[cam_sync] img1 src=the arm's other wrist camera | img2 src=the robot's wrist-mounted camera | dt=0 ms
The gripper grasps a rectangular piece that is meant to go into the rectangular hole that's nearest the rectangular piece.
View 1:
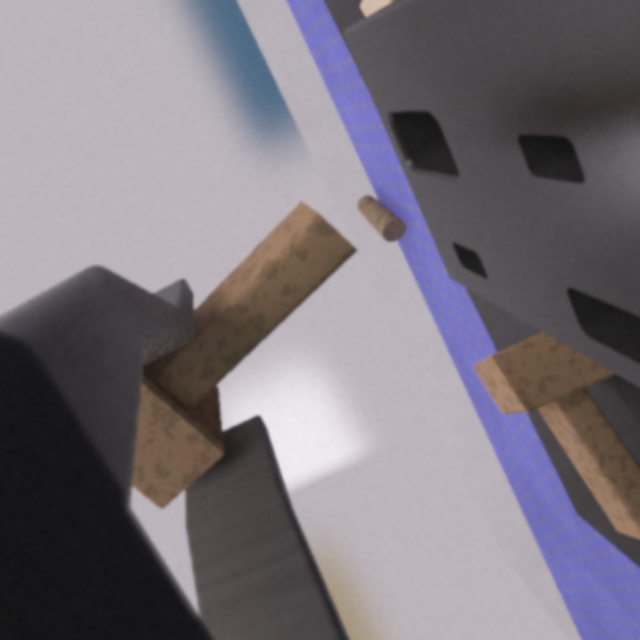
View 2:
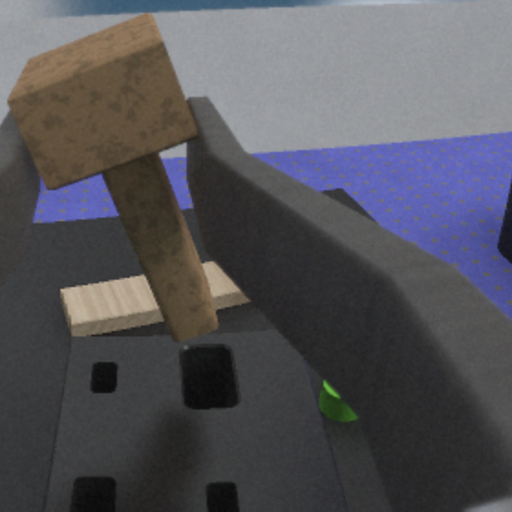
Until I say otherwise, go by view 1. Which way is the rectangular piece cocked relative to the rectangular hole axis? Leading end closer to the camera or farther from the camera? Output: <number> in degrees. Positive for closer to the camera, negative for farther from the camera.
6
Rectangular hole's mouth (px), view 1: [420, 144]
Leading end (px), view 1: [327, 223]
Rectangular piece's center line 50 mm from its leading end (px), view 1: [168, 381]
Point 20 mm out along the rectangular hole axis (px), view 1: [329, 193]
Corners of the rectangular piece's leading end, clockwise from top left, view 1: [300, 199], [319, 213], [360, 252], [334, 232]
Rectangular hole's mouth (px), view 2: [208, 374]
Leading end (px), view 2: [191, 309]
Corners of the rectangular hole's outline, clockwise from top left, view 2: [180, 346], [229, 344], [239, 405], [185, 408]
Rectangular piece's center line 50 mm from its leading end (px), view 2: [118, 129]
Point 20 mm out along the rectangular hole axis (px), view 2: [212, 316]
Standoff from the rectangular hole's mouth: 23.2 mm
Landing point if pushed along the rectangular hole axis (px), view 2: [188, 378]
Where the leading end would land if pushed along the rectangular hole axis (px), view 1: [433, 169]
